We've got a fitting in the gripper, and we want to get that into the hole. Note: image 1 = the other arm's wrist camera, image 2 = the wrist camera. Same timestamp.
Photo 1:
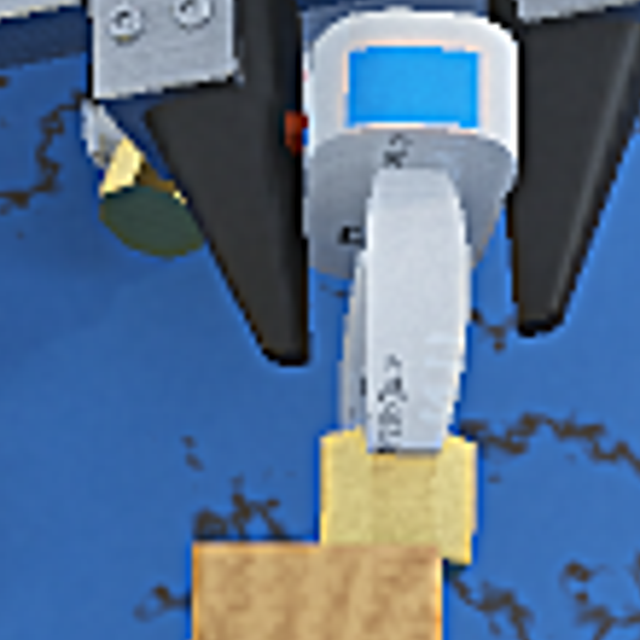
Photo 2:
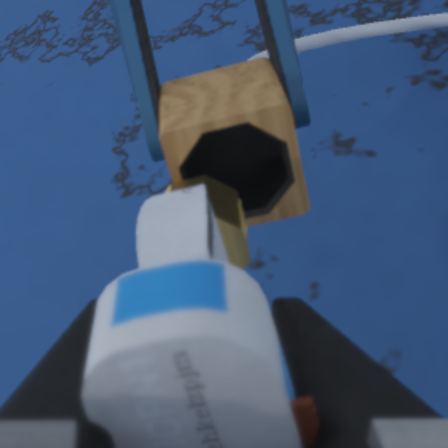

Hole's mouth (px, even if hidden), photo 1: x=314, y=567
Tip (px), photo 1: x=392, y=568
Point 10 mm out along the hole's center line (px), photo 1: x=314, y=470
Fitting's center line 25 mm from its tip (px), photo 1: x=397, y=342
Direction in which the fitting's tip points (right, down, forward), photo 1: [-0.04, 0.96, -0.26]
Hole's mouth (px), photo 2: x=236, y=174
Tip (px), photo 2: x=199, y=212
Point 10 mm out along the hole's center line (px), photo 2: x=242, y=204
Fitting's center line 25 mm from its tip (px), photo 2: x=202, y=302
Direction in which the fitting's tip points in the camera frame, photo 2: [0.09, -0.48, 0.87]
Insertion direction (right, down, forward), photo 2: [0.05, -0.47, 0.88]
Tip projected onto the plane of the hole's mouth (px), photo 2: x=199, y=209
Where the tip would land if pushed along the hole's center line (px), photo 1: x=393, y=577
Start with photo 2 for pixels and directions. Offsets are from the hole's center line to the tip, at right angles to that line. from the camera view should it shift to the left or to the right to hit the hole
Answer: to the right
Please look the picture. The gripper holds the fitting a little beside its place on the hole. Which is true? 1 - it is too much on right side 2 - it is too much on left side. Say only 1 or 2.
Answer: 2
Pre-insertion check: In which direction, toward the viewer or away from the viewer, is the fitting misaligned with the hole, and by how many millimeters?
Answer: Away from the viewer, 6 mm
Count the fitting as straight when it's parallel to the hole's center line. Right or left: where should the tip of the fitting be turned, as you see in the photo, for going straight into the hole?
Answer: left
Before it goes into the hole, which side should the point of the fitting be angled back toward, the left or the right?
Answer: It should be angled back toward the left.
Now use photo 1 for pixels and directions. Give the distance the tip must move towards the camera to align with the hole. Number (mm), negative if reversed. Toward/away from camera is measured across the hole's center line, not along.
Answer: 6
